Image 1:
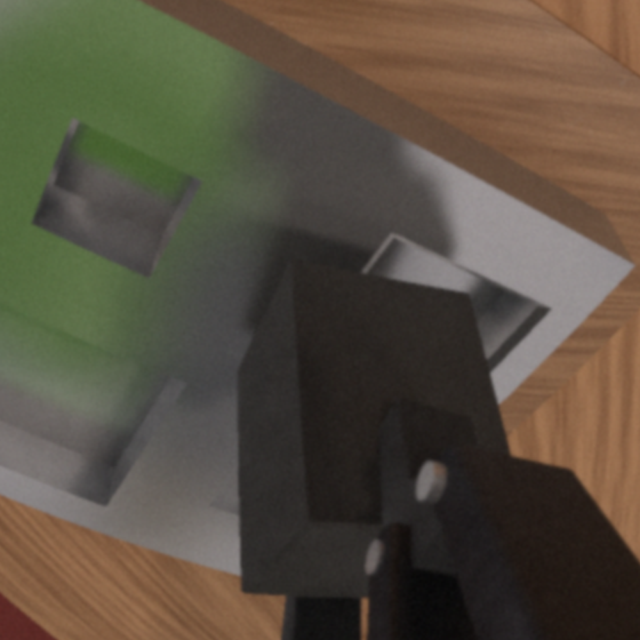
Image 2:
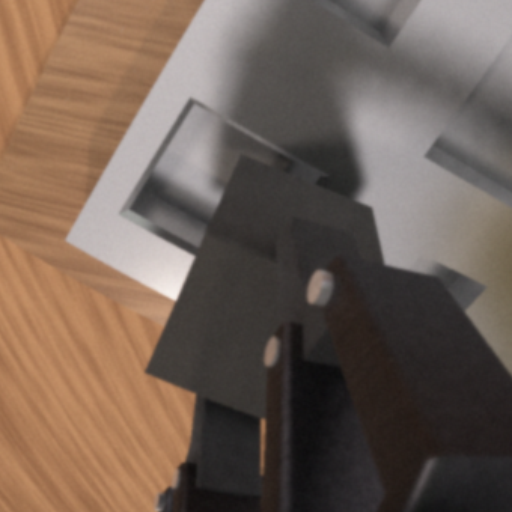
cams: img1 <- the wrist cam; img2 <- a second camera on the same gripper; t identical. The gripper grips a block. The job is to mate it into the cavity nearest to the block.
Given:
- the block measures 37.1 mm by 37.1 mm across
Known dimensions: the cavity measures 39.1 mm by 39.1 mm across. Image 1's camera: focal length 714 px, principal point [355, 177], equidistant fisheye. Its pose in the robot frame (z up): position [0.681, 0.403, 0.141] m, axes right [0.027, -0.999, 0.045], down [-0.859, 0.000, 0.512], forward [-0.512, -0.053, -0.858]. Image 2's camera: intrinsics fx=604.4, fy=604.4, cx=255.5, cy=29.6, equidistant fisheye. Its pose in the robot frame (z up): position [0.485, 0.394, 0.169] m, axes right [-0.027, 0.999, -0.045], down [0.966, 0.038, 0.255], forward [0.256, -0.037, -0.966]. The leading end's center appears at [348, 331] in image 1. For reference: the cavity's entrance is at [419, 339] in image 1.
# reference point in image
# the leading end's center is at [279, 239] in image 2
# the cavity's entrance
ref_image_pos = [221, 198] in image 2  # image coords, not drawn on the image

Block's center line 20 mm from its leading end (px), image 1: [358, 414]
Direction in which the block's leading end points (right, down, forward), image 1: [-0.10, -0.65, 0.75]
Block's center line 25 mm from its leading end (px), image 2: [272, 283]
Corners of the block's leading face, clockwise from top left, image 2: [242, 156], [368, 207], [313, 313], [195, 266]
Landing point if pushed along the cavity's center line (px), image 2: [279, 227]
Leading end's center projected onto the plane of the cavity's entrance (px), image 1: [346, 311]
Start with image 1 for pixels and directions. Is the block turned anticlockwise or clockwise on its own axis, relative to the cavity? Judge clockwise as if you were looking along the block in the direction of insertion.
Anticlockwise
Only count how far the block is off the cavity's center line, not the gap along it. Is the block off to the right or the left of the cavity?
It's off to the left.
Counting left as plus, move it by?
-15.1 mm
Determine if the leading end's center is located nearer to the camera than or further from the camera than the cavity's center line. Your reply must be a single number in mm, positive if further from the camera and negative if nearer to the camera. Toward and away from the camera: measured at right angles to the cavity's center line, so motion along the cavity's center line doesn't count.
-10.7
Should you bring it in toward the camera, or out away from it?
Out away from it
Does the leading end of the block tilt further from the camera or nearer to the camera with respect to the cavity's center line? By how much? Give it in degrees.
Nearer, 10.6°
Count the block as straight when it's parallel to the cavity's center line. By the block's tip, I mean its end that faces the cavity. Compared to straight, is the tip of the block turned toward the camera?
Yes
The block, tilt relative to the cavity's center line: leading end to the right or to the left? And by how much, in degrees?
Left, 2.2°
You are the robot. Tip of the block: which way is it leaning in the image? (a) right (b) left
b
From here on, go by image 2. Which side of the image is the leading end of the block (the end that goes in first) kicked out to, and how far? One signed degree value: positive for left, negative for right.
-4.2°
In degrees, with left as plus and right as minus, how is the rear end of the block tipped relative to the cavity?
+4.2°
